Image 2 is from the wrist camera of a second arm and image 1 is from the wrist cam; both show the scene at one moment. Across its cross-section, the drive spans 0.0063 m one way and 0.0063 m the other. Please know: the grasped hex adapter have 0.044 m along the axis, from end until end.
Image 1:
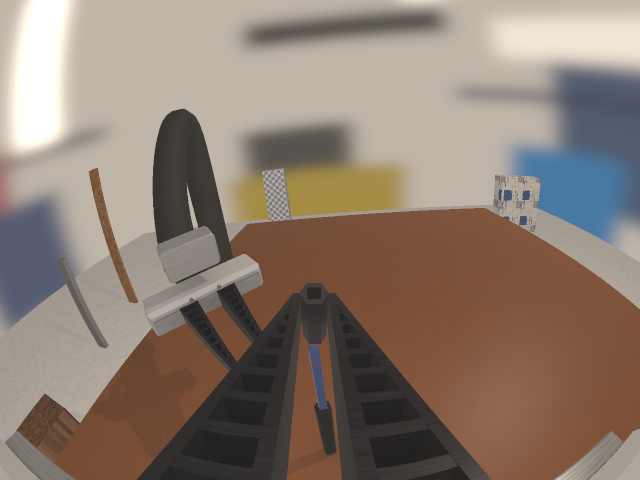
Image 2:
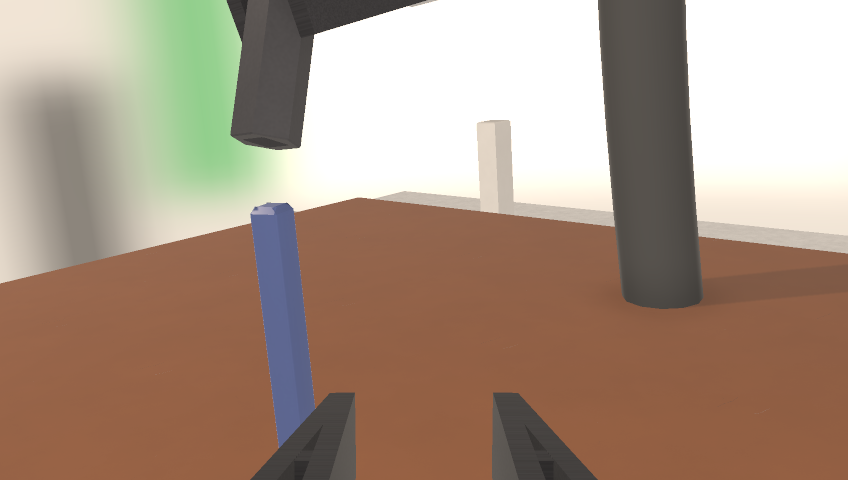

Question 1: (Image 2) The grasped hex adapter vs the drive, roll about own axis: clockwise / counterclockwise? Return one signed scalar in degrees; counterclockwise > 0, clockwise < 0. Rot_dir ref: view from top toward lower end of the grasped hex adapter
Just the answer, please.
-16
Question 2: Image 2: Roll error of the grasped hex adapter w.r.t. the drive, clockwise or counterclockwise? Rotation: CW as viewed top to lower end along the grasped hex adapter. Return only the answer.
clockwise
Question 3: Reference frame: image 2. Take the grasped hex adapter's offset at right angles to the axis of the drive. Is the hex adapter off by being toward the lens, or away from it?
Away from the lens, 3 mm.
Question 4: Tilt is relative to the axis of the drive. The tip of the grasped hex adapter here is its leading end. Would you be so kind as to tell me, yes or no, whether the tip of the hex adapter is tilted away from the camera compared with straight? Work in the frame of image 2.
No
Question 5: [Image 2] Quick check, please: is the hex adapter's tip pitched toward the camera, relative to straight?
Yes
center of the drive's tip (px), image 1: (313, 347)
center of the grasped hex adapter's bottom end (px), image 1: (314, 335)
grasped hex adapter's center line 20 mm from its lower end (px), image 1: (314, 319)
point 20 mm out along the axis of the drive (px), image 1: (309, 323)
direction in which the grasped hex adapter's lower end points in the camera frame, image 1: [0.01, 0.74, 0.68]
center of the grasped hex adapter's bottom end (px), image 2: (265, 142)
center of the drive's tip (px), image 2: (271, 204)
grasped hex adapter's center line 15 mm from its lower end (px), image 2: (275, 69)
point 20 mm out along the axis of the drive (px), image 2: (259, 102)
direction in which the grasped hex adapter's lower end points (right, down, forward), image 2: [-0.10, 0.99, -0.10]
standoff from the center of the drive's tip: 12 mm
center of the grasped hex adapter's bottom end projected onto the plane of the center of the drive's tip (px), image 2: (272, 202)
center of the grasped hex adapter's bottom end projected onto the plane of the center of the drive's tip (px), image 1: (316, 349)
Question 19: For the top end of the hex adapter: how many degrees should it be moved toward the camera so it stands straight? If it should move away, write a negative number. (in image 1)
-22°
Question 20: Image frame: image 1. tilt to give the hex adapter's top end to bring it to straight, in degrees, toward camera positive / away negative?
-22°
